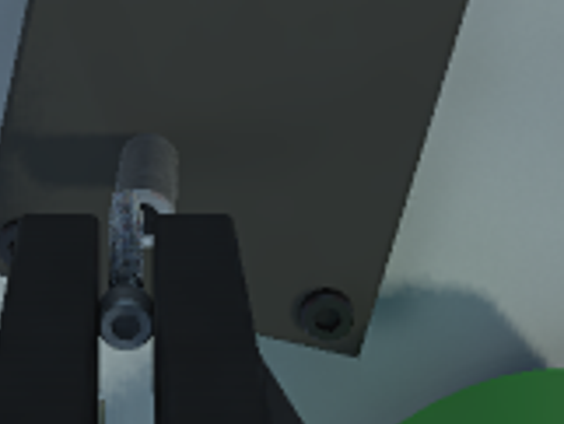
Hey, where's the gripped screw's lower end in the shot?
x=126, y=203
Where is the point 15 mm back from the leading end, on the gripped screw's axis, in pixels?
x=126, y=275
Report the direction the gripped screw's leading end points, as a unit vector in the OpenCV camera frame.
[0.00, -0.25, 0.97]
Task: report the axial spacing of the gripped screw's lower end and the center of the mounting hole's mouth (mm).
1.4
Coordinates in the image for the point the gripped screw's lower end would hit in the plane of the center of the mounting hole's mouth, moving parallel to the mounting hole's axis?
x=126, y=198
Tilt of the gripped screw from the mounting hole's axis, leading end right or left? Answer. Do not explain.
Left
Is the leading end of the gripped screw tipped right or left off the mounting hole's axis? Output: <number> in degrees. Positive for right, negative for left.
-3
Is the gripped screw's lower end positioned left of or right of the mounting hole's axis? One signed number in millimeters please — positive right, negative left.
-1.9
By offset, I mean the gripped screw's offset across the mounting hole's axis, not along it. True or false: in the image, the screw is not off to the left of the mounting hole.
False
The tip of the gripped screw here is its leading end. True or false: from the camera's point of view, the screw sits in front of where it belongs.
True
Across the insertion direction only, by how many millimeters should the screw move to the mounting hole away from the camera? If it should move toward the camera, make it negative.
+2.2 mm
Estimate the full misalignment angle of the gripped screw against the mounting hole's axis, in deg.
3
